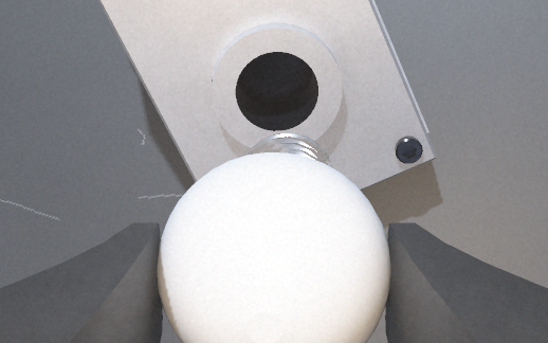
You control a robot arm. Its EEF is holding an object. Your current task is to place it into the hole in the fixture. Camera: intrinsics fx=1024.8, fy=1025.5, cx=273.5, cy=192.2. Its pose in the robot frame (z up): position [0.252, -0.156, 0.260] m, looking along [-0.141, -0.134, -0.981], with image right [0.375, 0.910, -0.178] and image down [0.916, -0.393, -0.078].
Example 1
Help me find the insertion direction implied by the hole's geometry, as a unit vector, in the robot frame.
[-0.52, 0.00, -0.85]

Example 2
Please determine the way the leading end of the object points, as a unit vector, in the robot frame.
[-0.46, 0.10, -0.88]

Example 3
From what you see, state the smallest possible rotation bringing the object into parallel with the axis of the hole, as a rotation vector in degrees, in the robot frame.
[-5, 4, 3]

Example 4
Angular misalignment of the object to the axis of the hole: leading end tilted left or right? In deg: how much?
right, 6°

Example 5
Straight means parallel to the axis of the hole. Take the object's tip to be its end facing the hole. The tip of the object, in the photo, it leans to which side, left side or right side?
right

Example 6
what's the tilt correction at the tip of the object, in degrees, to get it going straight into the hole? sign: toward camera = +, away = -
+2°

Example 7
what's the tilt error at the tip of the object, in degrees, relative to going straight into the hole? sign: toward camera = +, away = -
-2°
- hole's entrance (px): (277, 92)
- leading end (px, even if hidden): (288, 173)
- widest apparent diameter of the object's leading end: 84 px
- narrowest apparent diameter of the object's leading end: 77 px
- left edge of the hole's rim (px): (236, 97)
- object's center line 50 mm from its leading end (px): (267, 309)
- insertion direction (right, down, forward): [-0.04, -0.41, 0.91]
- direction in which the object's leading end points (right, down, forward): [0.07, -0.39, 0.92]
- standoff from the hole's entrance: 46 mm
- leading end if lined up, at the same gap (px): (288, 171)
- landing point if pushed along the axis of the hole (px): (277, 93)
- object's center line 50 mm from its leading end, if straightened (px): (308, 315)
